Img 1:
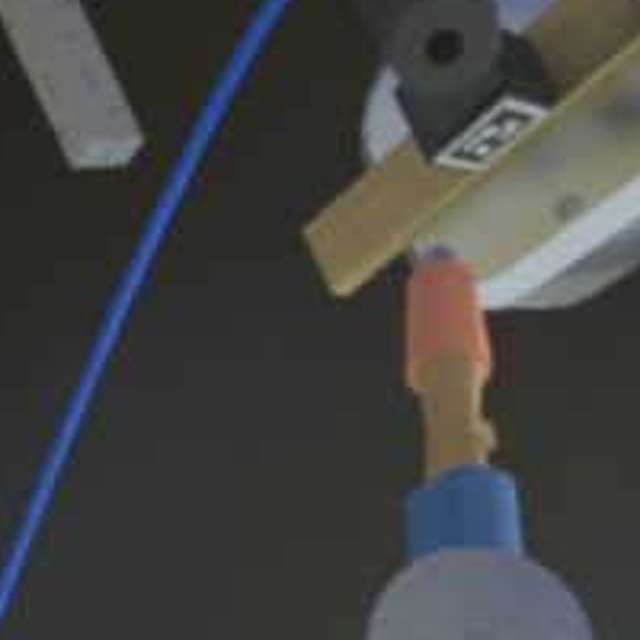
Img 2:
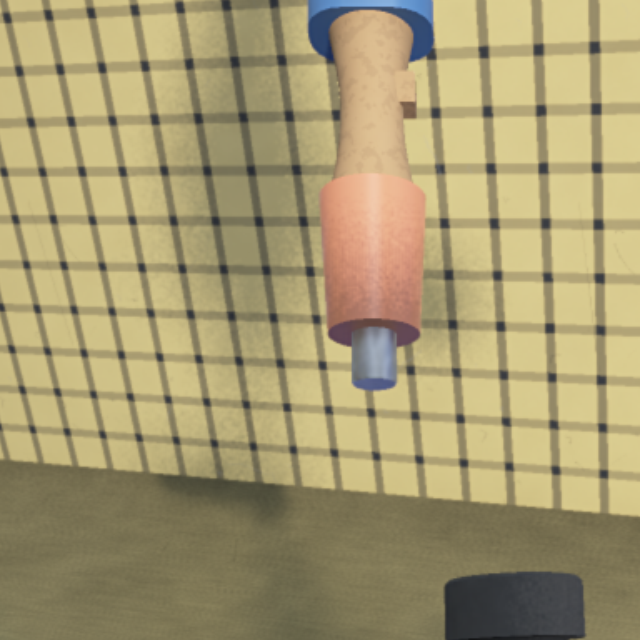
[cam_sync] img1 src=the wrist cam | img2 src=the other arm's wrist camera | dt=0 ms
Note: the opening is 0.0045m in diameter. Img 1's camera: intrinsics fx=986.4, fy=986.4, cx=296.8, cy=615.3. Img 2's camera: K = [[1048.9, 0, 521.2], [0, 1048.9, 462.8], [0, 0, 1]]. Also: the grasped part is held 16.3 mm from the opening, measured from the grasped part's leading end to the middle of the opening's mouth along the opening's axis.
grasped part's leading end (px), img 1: [438, 256]
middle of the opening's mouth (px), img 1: [444, 47]
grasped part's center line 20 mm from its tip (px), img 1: [449, 389]
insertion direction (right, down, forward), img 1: [0.00, -0.91, 0.42]
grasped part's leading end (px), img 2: [374, 384]
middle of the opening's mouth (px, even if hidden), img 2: [513, 579]
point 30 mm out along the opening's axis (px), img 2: [502, 279]
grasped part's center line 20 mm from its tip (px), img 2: [372, 173]
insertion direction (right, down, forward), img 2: [0.04, 0.98, -0.21]
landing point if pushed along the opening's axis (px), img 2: [376, 571]
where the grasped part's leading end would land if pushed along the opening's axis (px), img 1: [430, 161]
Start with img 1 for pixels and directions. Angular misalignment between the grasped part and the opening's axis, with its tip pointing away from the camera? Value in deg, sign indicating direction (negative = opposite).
0
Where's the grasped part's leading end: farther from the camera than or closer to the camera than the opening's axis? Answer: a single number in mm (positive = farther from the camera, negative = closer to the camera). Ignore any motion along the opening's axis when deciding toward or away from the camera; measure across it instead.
15.4
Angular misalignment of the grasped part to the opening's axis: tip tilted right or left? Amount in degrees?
0 degrees
